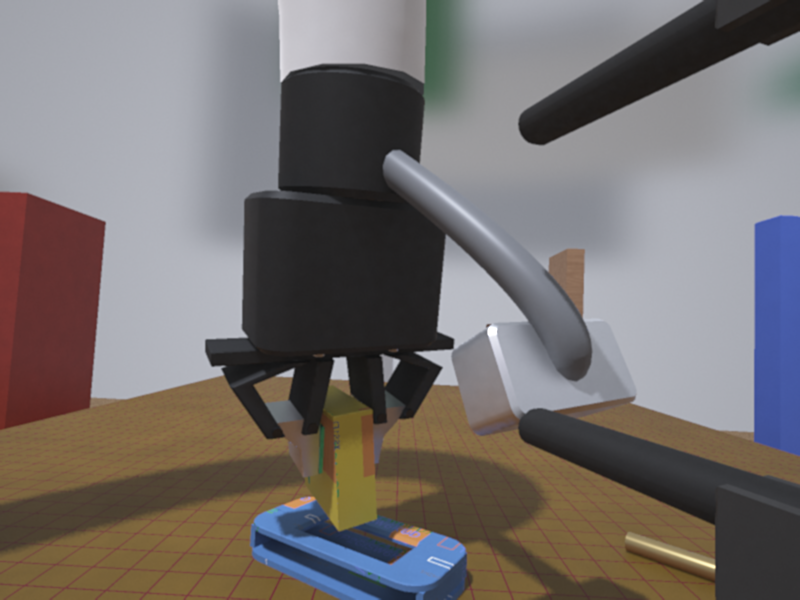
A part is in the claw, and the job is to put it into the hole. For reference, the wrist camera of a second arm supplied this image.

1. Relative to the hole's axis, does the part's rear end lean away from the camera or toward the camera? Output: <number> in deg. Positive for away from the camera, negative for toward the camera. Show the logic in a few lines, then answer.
If it were straight, the part would be seen about 70° from end-on
It's seen about 62° from end-on
Its rear end leans 70 - 62 = 8° toward the camera, so its bottom points away from the camera
=> -8
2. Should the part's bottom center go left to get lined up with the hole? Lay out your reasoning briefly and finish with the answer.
Bottom at (338, 501), hole at (356, 535)
Gap along the axis ≈ 12.2 mm
Pushed straight in, it lands at (336, 527)
Its miss has a component of 20.3 px left
Scale that way ≈ 2.12 px/mm
Offset = 20.3 / 2.12 = 9.6 mm
=> no
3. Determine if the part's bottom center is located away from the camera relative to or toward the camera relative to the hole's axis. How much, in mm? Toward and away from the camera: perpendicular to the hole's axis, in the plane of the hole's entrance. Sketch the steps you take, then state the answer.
Bottom at (338, 501), hole at (356, 535)
Gap along the axis ≈ 12.2 mm
Pushed straight in, it lands at (336, 527)
Its miss has a component of 7.8 px away from the camera
Scale that way ≈ 0.93 px/mm
Offset = 7.8 / 0.93 = 8.4 mm
=> 8.4 mm away
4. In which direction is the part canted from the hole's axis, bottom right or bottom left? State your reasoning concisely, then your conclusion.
Bottom at (338, 501)
50 mm back along its center line: (333, 400)
If it were straight, that would be at (343, 397)
The difference has a component of 10.0 px left
At about 2.09 px/mm, that's 10.0 / 2.09 = 4.8 mm
Its rear end leans asin(4.8 / 50) = 6° that way, so its bottom points right
=> right
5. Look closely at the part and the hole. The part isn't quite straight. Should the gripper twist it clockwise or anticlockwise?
anticlockwise
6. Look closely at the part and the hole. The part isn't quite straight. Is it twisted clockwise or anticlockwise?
clockwise
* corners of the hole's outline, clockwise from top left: (299, 527), (329, 513), (416, 543), (390, 562)
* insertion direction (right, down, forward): [-0.05, 1.00, -0.06]
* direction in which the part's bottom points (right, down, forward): [0.04, 1.00, 0.09]
